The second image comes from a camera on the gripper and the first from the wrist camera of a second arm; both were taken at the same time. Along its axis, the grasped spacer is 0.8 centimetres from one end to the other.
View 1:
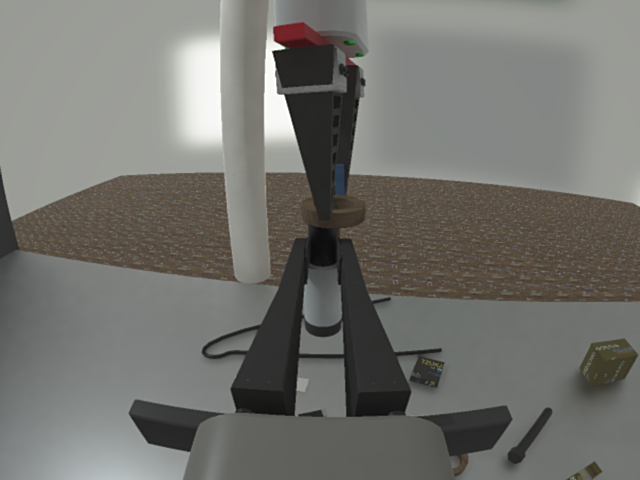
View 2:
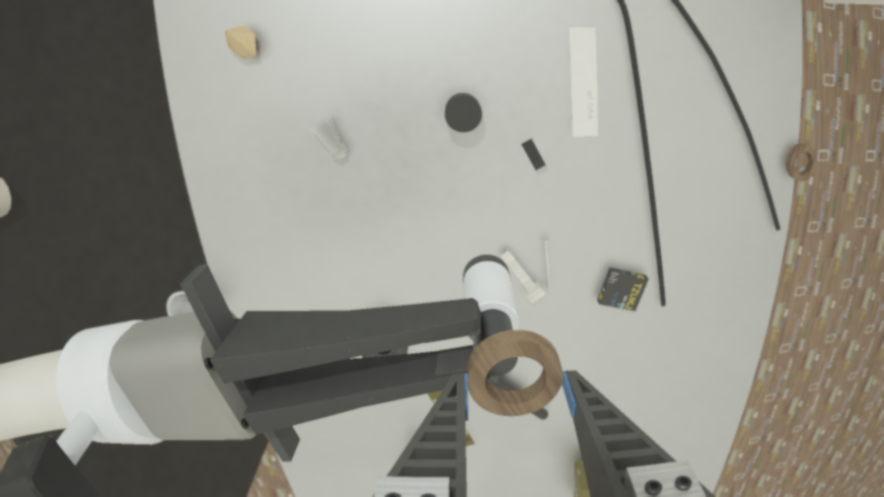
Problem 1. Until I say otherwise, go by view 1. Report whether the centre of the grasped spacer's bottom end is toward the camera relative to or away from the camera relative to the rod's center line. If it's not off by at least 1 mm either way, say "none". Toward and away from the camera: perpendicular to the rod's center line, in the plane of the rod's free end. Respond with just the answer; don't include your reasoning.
Away
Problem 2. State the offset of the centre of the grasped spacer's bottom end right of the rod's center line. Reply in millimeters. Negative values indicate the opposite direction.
+5
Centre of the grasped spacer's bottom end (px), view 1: (333, 217)
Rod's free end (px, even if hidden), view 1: (323, 221)
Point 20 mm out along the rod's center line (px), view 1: (322, 182)
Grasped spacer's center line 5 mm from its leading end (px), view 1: (333, 208)
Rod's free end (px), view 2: (496, 359)
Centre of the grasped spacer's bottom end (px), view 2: (513, 367)
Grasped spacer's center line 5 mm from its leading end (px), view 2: (514, 376)
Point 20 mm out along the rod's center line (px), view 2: (500, 395)
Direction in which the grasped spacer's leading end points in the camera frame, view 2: [0.03, -0.40, 0.92]
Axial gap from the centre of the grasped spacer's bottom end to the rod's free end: 0 mm
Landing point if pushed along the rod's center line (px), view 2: (513, 367)
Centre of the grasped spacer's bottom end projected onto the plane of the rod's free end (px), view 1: (333, 217)
